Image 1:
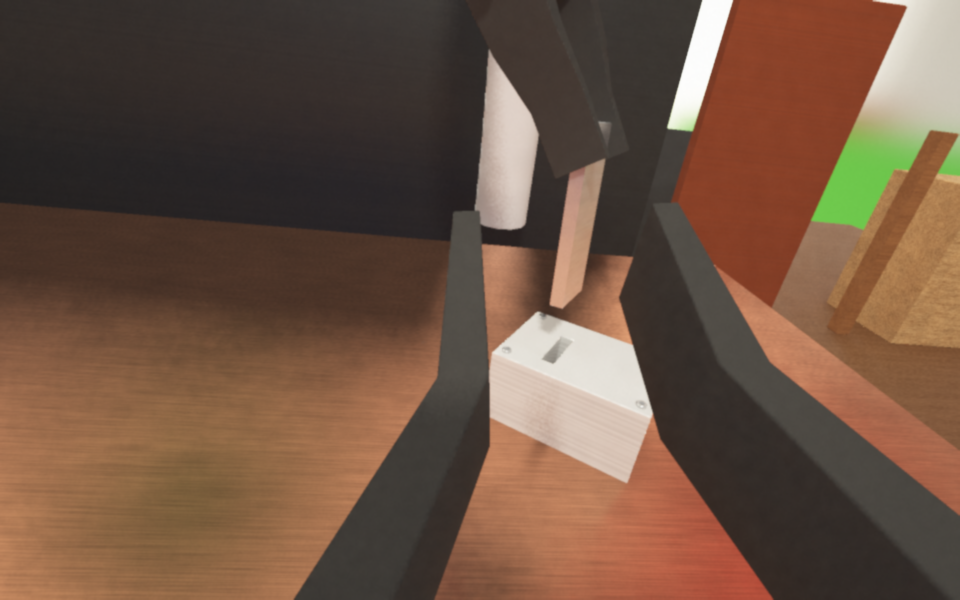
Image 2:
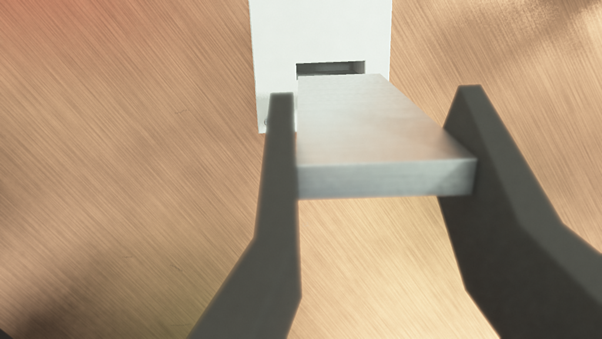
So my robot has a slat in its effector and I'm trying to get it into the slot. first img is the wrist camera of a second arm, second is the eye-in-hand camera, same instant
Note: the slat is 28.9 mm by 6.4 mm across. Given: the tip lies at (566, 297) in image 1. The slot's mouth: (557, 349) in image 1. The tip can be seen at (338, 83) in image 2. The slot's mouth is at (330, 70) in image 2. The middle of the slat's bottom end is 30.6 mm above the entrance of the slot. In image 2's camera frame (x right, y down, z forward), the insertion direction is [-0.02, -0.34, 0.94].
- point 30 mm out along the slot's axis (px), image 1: (568, 299)
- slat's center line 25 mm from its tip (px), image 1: (574, 250)
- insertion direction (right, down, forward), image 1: [-0.11, 0.89, 0.45]
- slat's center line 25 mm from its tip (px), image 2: (346, 99)
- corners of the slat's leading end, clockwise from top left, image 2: (298, 76), (379, 73), (379, 91), (298, 94)
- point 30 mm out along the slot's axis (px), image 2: (338, 79)
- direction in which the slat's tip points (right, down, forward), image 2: [0.00, -0.39, 0.92]
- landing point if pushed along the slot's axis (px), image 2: (330, 74)
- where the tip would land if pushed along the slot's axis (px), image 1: (555, 348)
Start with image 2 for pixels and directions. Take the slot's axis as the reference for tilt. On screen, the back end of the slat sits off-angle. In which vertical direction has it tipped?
Down
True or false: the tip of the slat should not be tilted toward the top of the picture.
True
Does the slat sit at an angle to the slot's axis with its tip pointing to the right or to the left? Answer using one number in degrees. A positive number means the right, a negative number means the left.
1
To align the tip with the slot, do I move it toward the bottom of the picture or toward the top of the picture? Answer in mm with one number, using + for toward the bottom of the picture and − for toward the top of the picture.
-1.5
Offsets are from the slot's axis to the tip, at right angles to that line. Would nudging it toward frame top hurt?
No
